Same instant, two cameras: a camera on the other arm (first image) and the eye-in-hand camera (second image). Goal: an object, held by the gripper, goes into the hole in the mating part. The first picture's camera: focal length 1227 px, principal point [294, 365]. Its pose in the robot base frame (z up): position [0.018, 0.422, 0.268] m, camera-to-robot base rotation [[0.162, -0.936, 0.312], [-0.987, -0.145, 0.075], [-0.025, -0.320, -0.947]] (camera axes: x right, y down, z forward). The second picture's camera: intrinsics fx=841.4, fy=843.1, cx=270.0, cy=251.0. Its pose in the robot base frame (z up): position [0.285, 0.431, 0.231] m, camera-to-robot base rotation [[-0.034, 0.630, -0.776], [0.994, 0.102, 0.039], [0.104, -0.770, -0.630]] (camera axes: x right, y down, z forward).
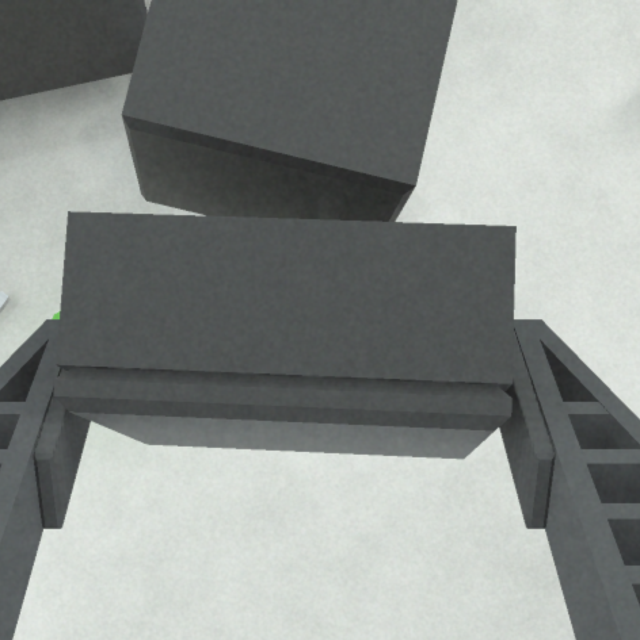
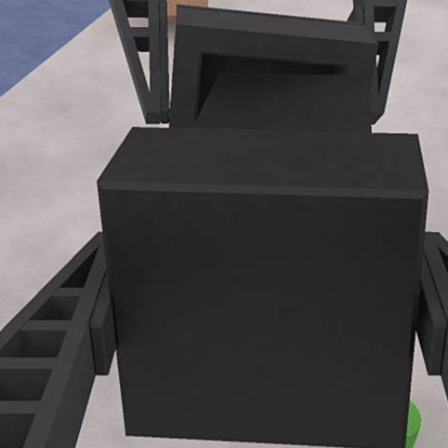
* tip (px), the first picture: [262, 198]
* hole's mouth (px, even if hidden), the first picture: [302, 267]
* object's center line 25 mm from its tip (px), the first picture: [301, 33]
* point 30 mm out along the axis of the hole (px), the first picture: [312, 63]
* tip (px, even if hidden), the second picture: [293, 143]
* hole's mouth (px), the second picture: [266, 130]
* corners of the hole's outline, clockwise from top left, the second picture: [202, 54], [347, 68], [325, 199], [191, 189]
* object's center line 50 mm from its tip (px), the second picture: [278, 228]
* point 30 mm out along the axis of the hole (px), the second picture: [277, 175]
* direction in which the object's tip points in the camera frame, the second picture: [0.09, -0.48, 0.88]
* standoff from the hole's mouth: 9.6 mm
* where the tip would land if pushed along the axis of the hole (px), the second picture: [289, 130]
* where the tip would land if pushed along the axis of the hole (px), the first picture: [258, 265]

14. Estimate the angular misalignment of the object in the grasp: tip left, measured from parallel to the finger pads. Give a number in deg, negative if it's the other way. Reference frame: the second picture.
-5

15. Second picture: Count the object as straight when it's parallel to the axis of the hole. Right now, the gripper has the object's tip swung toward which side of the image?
Right

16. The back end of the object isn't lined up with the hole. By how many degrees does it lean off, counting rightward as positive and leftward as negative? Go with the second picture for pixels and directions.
-10°

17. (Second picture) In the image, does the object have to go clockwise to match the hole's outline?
Yes.

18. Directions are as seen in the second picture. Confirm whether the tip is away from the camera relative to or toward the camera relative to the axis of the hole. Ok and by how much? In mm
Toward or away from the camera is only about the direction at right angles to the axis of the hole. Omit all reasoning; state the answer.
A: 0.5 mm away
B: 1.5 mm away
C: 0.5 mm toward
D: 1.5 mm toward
B

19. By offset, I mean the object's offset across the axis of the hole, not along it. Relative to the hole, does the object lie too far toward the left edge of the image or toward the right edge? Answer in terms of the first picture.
It lies too far toward the left edge.

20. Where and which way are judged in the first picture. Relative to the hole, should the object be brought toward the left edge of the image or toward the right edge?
It should be brought toward the right edge.

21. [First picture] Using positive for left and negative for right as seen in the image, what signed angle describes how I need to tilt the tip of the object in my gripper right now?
-10°

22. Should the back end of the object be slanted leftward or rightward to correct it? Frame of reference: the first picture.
It should be slanted leftward.
